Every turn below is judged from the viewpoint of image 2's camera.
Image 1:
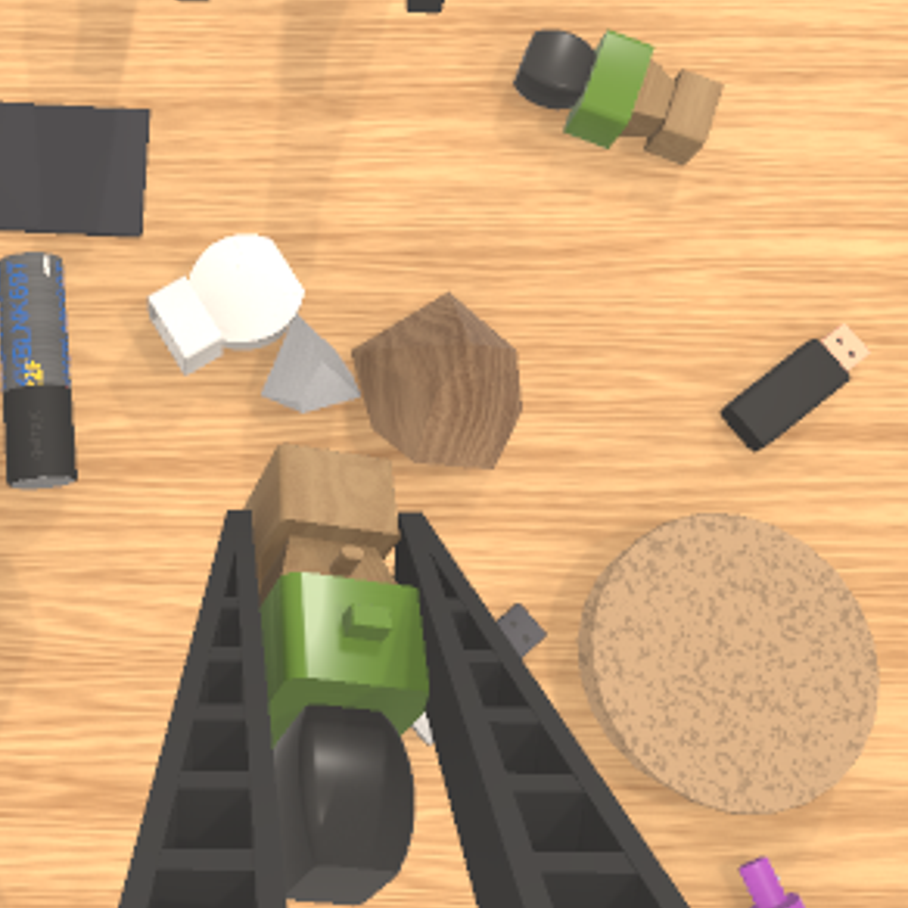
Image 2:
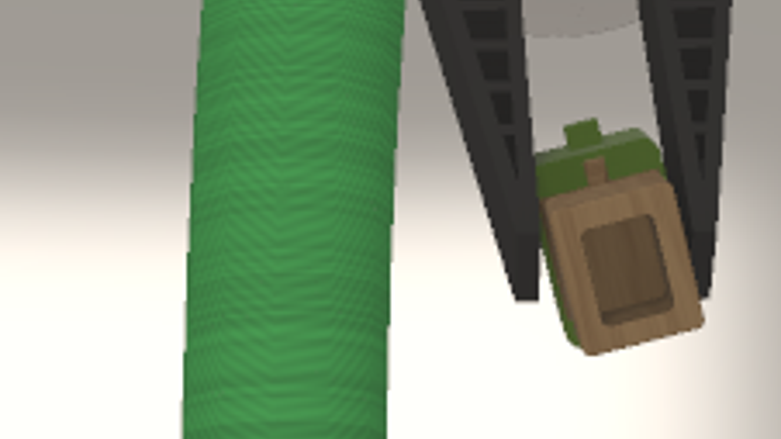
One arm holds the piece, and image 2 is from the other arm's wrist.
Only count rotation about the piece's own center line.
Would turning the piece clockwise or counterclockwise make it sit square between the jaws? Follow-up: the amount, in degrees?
13.9° clockwise
